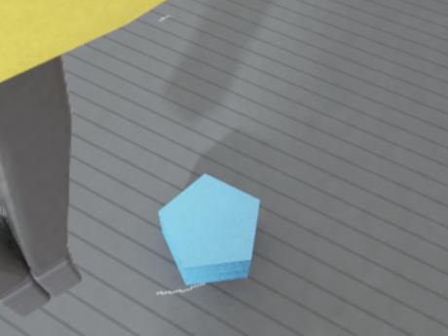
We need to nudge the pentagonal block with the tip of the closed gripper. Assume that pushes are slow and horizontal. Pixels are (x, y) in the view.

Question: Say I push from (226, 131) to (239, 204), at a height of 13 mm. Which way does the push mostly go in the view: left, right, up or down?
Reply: down

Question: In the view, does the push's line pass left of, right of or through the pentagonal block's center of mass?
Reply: Right of it

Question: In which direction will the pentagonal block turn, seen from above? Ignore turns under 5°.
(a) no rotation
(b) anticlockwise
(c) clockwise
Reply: c
